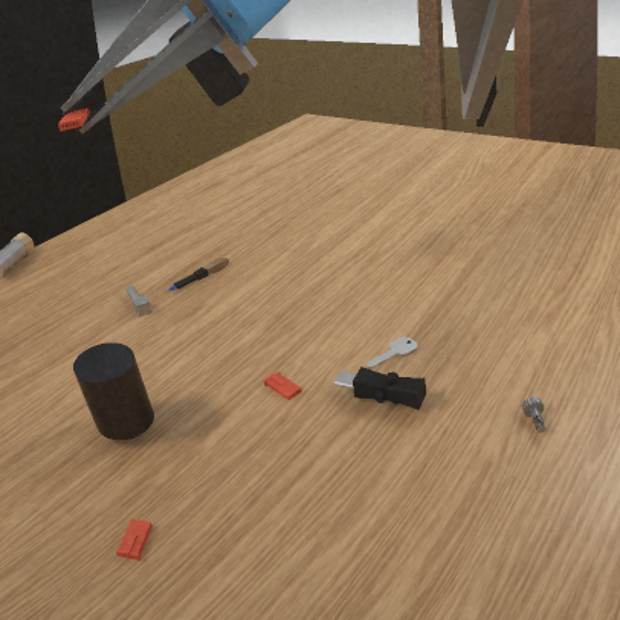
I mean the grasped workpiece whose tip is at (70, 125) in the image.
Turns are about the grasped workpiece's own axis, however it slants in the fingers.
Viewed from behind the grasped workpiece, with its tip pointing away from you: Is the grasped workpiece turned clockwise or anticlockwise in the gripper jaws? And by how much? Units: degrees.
Anticlockwise, 26.9°
